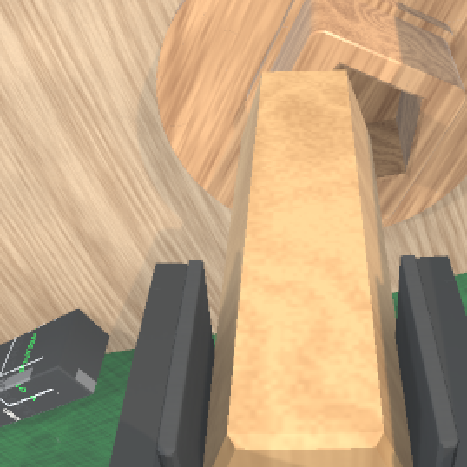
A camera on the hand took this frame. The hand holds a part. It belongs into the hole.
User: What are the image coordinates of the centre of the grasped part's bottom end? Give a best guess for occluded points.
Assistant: [305, 117]

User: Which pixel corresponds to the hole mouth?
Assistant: [354, 133]

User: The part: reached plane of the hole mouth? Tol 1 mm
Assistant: Yes

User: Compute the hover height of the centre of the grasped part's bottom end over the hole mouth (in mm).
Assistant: 0.3 mm

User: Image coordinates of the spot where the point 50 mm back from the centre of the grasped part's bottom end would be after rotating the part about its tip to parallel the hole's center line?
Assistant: [301, 294]

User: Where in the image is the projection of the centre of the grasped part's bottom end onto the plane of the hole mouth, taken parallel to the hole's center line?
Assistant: [305, 116]

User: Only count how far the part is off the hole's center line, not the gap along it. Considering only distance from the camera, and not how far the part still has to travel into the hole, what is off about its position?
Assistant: It is too close to the camera

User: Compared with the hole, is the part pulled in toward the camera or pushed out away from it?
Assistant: Pulled in

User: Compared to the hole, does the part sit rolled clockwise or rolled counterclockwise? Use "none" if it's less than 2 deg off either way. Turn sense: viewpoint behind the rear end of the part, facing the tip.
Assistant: Counterclockwise
